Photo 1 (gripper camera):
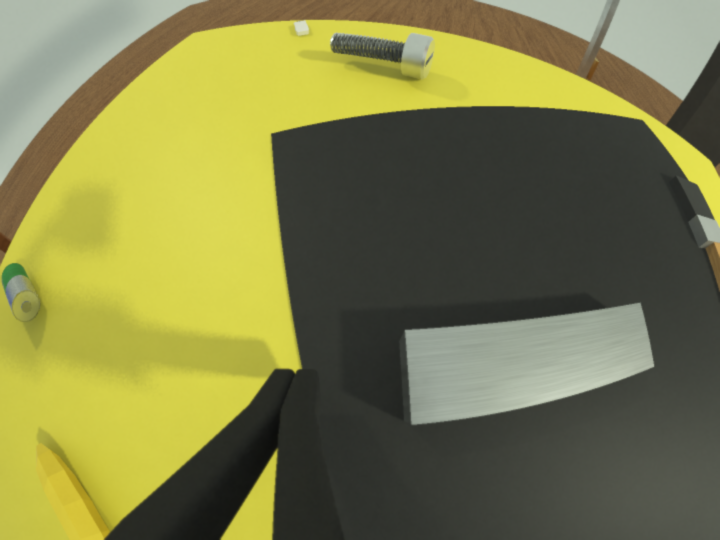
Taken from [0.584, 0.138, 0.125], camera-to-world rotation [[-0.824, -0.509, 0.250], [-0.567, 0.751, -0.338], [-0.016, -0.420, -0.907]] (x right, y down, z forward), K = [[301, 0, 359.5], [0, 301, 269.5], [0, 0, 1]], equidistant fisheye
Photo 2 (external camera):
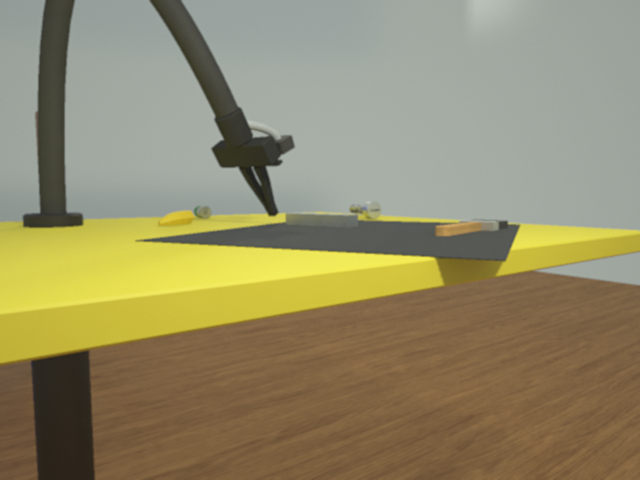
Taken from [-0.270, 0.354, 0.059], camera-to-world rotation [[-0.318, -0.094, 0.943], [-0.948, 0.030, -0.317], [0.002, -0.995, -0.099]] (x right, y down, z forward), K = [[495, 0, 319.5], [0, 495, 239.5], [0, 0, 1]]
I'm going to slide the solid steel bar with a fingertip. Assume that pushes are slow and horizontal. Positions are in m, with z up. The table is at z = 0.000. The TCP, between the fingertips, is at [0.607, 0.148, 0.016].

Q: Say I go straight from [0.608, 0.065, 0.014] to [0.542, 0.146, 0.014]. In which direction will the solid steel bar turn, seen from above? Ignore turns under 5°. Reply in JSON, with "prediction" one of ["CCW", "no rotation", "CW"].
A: {"prediction": "CCW"}
